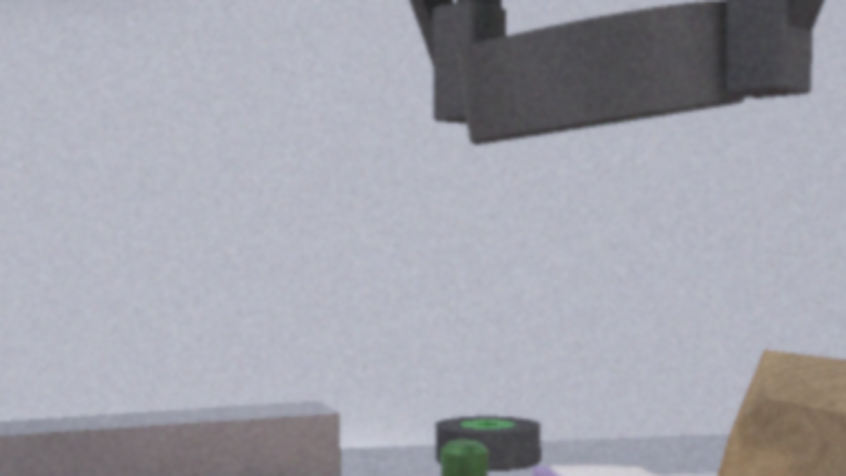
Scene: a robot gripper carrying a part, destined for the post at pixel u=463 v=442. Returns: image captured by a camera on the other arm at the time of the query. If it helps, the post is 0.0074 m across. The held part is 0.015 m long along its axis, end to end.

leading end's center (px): (603, 125)
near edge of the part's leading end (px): (612, 123)
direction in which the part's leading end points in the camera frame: [0.15, 0.98, 0.08]
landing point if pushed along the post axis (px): (608, 444)

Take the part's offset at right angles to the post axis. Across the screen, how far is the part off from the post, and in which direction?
21.8 mm to the right

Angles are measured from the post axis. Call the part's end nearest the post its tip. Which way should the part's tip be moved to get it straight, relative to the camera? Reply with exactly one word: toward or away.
toward

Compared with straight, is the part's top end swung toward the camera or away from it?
The top end is swung toward the camera.

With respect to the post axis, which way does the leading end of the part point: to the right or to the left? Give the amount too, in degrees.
6.1 deg right

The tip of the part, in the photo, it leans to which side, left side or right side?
right
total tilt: 6.5 deg
